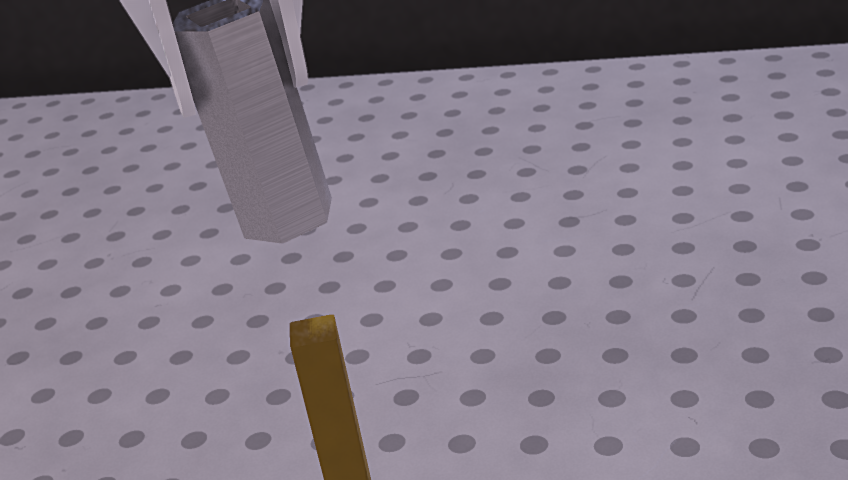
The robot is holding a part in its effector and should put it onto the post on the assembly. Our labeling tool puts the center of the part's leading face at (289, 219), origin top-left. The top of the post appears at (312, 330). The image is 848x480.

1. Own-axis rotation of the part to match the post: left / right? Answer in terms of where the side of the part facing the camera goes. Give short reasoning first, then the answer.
Across its leading end, its midline runs from (247, 238) to (329, 200)
Matched to the post, that would run from (244, 230) to (333, 207)
So it's rolled about 22° right
Answer: Left

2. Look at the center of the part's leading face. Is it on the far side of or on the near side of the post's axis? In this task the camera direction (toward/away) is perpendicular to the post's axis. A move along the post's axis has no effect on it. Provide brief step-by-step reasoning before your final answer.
Leading end at (289, 219), post at (312, 330)
Gap along the axis ≈ 22.5 mm
Pushed straight on, it lands at (311, 311)
Its miss has a component of 18.8 px to the far side
Scale that way ≈ 2.61 px/mm
Offset = 18.8 / 2.61 = 7.2 mm
Answer: Far side

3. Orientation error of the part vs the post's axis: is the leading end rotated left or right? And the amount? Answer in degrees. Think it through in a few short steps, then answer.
Leading end at (289, 219)
30 mm back along its center line: (242, 83)
If it were straight, that would be at (256, 80)
The difference has a component of 13.9 px left
At about 5.39 px/mm, that's 13.9 / 5.39 = 2.6 mm
Its back end leans asin(2.6 / 30) = 5° that way, so its leading end points right
Answer: Right, 5 deg

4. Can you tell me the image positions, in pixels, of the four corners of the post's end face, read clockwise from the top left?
(289, 322), (334, 313), (336, 339), (290, 348)

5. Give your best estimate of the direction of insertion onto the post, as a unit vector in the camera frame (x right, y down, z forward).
[0.15, 0.85, 0.50]

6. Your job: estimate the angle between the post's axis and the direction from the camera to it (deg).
57 deg

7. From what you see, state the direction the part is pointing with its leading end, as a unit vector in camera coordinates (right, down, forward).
[0.23, 0.83, 0.50]

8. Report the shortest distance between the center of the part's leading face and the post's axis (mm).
7.2 mm
